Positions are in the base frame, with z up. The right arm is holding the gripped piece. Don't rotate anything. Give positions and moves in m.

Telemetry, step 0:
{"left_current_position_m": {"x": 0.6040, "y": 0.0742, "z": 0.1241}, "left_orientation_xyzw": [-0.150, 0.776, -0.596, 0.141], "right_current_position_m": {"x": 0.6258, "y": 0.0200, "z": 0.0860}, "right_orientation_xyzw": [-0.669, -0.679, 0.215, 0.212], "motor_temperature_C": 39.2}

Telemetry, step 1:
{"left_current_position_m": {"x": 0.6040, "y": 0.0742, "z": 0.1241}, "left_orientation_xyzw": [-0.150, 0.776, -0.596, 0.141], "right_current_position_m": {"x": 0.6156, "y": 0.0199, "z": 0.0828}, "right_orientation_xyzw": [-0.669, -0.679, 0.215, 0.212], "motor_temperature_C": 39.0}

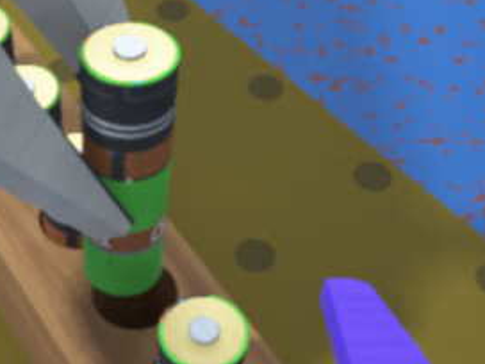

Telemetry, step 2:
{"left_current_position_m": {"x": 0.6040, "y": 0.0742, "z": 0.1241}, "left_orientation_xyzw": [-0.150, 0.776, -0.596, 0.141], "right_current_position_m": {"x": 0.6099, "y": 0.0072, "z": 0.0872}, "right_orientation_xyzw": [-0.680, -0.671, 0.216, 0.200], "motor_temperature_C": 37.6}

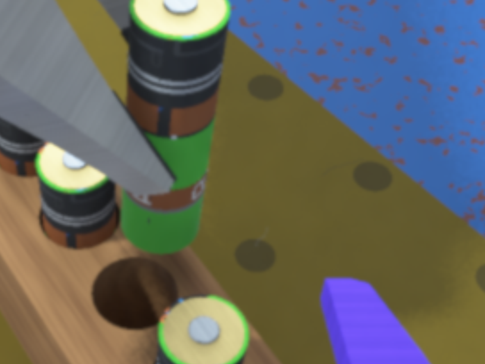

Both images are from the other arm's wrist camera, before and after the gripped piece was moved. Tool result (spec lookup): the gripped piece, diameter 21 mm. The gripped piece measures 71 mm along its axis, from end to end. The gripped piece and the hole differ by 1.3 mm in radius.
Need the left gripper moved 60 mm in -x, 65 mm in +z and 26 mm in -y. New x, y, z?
{"x": 0.5440, "y": 0.0482, "z": 0.1891}
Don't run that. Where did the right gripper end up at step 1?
{"x": 0.6156, "y": 0.0199, "z": 0.0828}
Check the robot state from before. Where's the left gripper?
{"x": 0.6040, "y": 0.0742, "z": 0.1241}
